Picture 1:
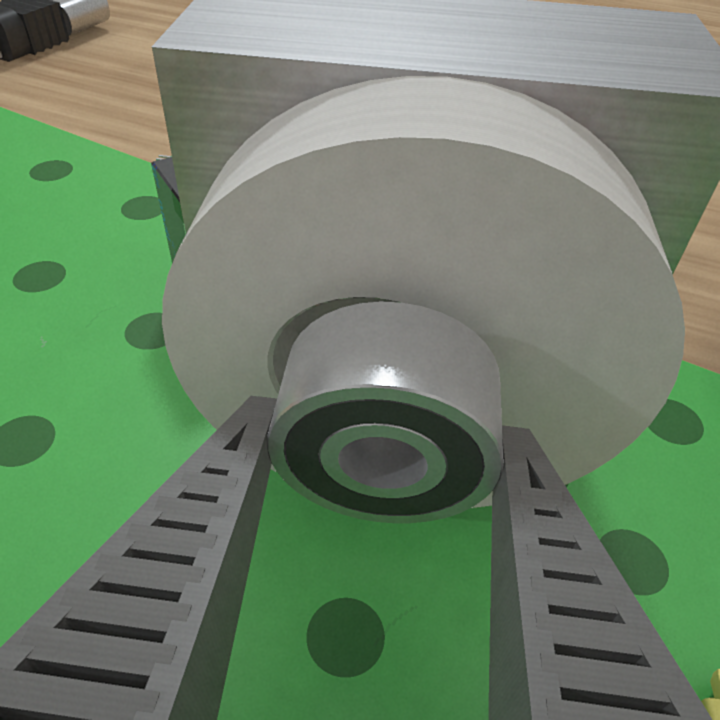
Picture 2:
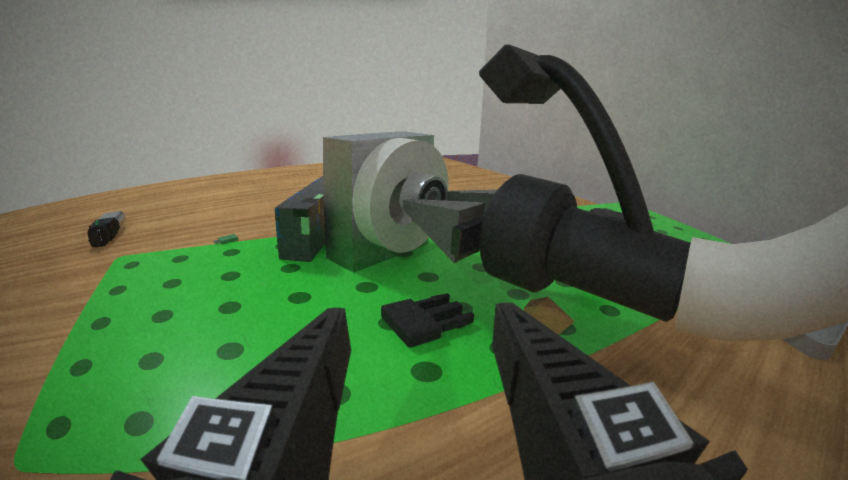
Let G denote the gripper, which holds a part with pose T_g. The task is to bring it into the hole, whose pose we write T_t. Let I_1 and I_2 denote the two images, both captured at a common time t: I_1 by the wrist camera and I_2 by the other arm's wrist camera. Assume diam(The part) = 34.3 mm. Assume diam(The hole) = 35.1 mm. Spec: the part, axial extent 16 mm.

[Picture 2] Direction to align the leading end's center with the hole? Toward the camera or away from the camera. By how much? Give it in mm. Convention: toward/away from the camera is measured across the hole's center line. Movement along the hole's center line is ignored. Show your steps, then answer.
Picture 2: leading end at x=416, y=194, hole at x=407, y=201
Picture 1: leading end at x=392, y=381, hole at x=370, y=377
Let g be the gap along the axis, d the offset away from picture 2's camera, and s the offset downward in picture 2
s ≈ -6.6 mm
In picture 2 it looks 5.1 mm out along the axis: 0.75 g + 0.66 d + 0.01 s = 5.1
In picture 1 it looks 3.5 mm across the axis (right is positive): 0.95 d - 0.3 s = 3.5
Solving: g = 5.5 mm, d = 1.6 mm
Final answer: toward, 1.6 mm
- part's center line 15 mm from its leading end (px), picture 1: x=383, y=458
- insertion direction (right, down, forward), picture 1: [0.11, -0.71, 0.69]
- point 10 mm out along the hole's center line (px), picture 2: x=417, y=204
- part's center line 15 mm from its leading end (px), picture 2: x=431, y=199
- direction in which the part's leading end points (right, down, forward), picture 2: [-0.75, -0.29, 0.60]
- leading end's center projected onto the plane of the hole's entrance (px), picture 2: x=410, y=193
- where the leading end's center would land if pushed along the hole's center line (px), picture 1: x=394, y=357
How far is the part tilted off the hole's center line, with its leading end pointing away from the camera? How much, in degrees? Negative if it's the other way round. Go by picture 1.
-1
